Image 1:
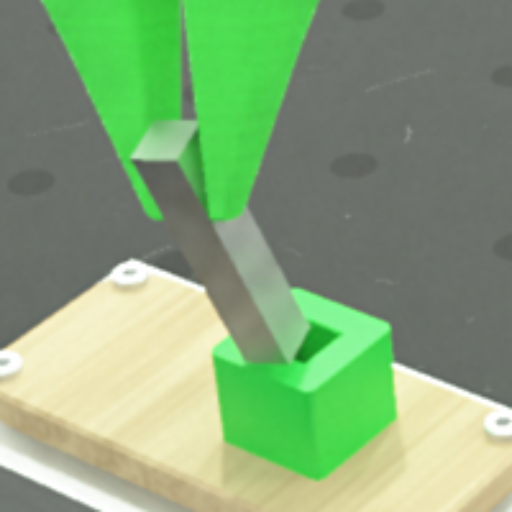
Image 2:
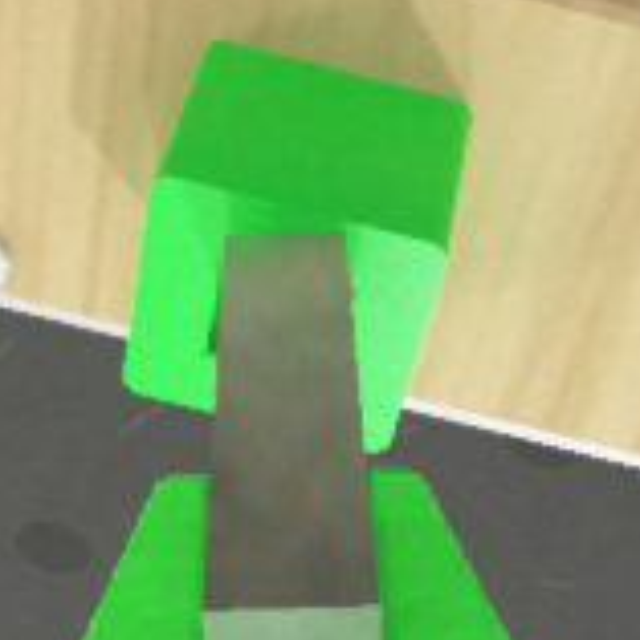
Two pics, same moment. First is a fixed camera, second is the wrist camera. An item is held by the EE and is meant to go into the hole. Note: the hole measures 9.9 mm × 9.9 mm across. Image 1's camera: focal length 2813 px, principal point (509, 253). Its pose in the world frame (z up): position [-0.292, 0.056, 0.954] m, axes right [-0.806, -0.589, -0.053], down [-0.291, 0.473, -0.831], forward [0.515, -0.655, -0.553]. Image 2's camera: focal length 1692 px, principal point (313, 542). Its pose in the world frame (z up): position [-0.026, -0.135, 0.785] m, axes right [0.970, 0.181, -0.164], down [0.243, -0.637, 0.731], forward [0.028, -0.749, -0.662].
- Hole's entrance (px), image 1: (300, 338)
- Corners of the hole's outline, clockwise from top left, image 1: (258, 344), (296, 315), (342, 333), (304, 363)
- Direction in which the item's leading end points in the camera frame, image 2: [-0.02, -0.55, 0.83]
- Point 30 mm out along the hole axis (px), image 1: (282, 185)
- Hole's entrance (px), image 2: (276, 323)

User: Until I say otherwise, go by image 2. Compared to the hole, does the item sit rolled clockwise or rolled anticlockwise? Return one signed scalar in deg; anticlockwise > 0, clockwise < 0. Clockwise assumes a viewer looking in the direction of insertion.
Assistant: 13

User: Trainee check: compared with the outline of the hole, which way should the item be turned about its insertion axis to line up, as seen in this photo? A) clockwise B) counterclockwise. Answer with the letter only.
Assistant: A
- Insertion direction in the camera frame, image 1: [0.05, 0.83, 0.55]
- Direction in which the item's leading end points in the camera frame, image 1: [0.32, 0.70, 0.64]

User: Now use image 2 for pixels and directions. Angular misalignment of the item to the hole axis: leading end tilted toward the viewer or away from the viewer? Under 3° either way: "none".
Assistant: Away

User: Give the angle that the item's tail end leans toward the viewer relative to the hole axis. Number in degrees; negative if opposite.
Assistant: 16
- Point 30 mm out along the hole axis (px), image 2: (192, 623)
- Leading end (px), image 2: (286, 288)
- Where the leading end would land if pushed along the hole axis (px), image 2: (291, 271)
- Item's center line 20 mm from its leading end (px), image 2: (289, 423)
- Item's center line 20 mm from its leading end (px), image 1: (230, 258)

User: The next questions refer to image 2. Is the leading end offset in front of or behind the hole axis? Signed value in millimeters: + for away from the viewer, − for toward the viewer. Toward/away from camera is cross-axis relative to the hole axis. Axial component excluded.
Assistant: -5.3

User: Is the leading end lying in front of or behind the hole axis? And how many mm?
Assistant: 5.3 mm in front
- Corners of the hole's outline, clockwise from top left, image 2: (222, 257), (352, 290), (327, 384), (204, 353)
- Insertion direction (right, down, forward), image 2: [0.16, -0.73, 0.66]
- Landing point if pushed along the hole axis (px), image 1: (278, 354)
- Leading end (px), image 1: (277, 344)

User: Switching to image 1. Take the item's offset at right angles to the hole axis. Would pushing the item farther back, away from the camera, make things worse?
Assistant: No
